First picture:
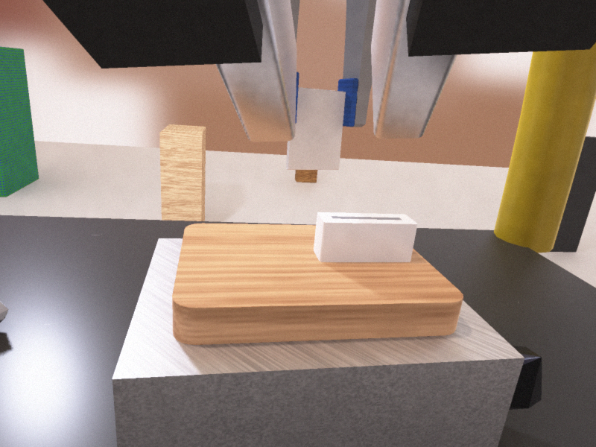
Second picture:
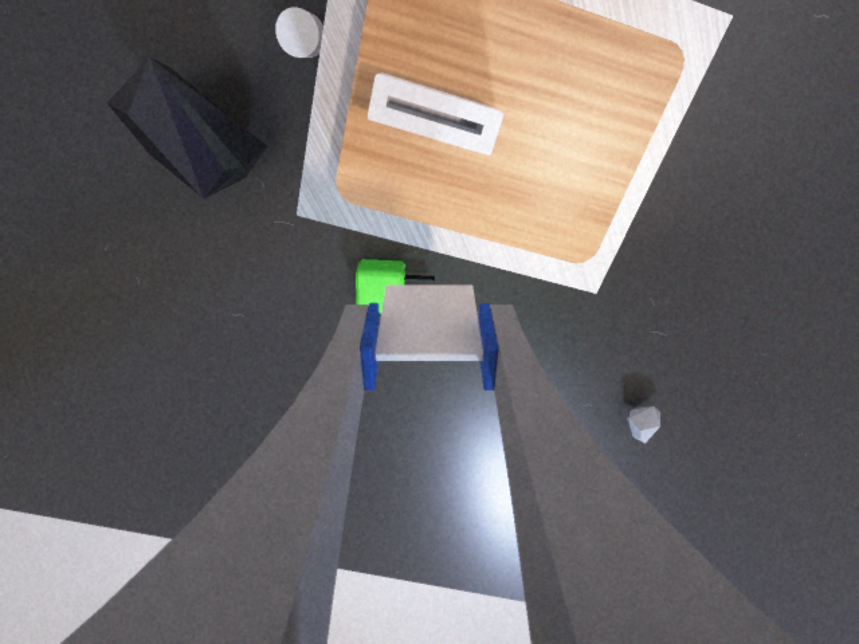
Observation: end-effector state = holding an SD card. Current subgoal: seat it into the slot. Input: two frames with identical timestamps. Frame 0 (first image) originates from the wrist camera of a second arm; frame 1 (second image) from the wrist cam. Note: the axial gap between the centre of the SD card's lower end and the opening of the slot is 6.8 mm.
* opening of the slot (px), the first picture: [367, 218]
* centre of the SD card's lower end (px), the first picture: [313, 169]
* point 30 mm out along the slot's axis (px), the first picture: [380, 127]
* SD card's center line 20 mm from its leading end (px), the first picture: [316, 120]
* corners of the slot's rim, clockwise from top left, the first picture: [330, 216], [399, 217], [402, 220], [332, 218]
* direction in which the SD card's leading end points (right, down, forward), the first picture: [-0.06, 0.97, 0.25]
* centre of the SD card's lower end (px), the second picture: [429, 287]
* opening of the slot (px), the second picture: [435, 116]
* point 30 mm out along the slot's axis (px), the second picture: [439, 131]
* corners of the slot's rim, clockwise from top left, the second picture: [388, 95], [484, 124], [480, 135], [385, 107]
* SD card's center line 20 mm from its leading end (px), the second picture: [429, 327]
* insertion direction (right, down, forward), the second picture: [-0.02, -0.49, 0.87]
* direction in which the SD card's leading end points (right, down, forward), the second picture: [0.00, -0.55, 0.83]
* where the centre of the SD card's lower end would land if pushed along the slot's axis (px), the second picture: [428, 278]
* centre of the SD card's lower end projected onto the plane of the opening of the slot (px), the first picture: [311, 185]
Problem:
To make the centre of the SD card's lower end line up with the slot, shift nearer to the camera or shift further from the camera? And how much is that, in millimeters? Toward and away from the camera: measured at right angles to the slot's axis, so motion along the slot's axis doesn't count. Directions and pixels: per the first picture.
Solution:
37 mm nearer
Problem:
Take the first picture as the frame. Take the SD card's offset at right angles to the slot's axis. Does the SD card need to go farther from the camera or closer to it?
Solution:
Closer to the camera, by 37 mm.
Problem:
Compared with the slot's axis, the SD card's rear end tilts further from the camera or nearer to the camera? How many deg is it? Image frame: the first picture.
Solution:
4° further
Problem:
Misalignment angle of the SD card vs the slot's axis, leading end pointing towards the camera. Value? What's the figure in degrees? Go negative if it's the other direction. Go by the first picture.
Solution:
4
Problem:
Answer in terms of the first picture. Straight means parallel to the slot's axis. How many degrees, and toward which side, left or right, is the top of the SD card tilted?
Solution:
2 degrees, left
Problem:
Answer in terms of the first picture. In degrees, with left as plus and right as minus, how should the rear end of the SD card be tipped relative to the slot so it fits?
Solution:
-2°
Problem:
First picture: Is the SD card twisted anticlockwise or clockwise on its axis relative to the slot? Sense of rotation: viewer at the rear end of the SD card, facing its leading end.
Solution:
anticlockwise
